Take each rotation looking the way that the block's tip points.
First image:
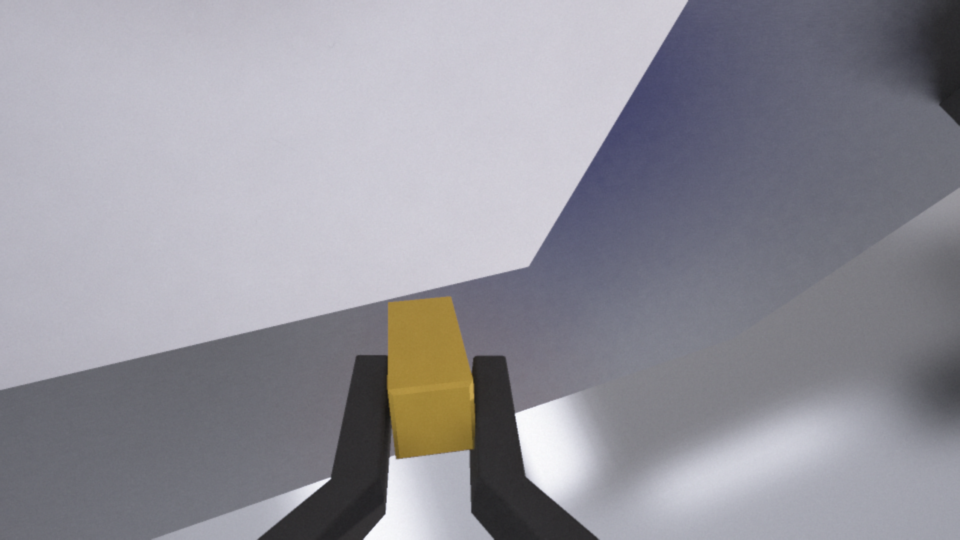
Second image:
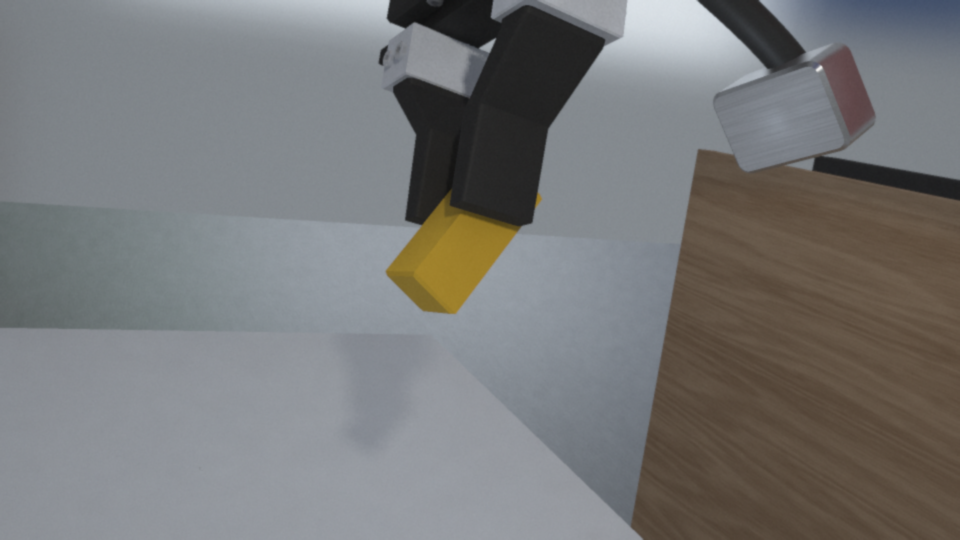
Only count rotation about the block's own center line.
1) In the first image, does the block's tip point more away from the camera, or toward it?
away

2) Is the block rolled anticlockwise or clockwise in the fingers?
anticlockwise
